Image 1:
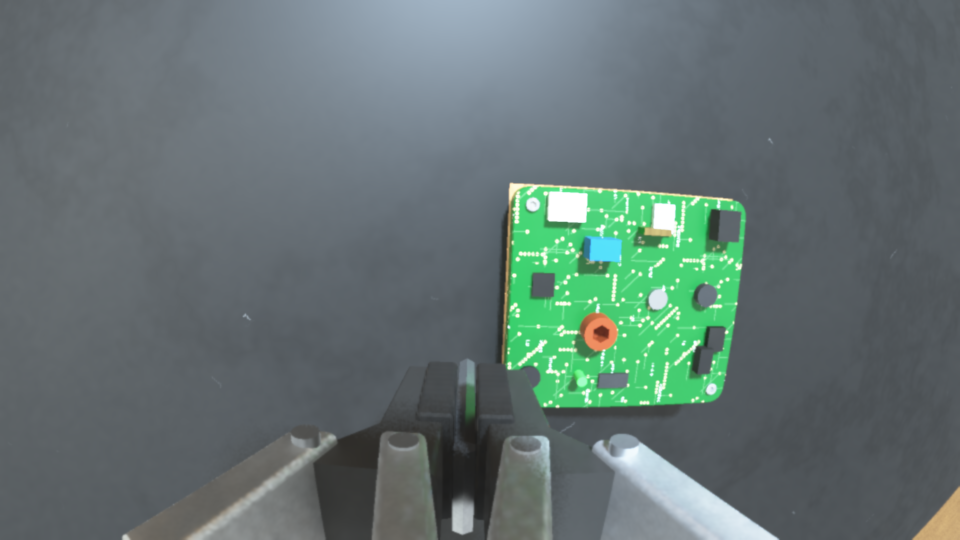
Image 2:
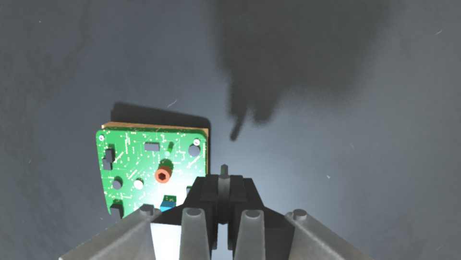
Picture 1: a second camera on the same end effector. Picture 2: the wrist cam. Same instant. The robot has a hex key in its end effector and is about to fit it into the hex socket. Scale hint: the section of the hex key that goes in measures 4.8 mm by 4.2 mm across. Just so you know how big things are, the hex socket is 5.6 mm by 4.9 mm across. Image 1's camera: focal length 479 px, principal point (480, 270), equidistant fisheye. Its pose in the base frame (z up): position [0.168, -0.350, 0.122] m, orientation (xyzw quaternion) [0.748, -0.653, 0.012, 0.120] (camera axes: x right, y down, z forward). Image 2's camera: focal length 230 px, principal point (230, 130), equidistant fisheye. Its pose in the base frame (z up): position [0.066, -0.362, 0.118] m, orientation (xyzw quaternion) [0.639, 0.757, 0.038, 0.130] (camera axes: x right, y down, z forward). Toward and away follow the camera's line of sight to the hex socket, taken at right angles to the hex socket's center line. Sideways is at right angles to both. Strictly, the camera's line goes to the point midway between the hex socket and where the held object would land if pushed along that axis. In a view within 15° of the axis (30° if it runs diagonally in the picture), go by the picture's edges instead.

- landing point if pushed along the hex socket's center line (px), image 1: (467, 362)

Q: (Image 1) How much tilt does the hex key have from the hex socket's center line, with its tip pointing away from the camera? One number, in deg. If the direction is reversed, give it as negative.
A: 0

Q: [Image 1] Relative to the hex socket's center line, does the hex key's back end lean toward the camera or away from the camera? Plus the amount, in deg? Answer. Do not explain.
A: 0°
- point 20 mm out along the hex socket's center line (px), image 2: (152, 191)
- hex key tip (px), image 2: (224, 167)

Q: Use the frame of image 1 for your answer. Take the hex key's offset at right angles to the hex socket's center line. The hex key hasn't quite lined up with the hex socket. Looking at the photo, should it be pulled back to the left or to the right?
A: It should be pulled back to the right.
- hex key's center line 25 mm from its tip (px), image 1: (466, 402)
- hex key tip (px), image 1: (467, 365)
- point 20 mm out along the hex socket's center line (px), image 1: (620, 356)
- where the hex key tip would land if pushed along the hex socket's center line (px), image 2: (224, 165)
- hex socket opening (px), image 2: (161, 176)
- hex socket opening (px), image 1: (601, 334)
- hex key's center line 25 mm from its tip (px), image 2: (223, 186)

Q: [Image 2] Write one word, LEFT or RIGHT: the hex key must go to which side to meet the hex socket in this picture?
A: LEFT

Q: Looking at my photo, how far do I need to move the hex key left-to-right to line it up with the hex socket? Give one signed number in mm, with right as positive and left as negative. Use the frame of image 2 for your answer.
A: -34.4 mm
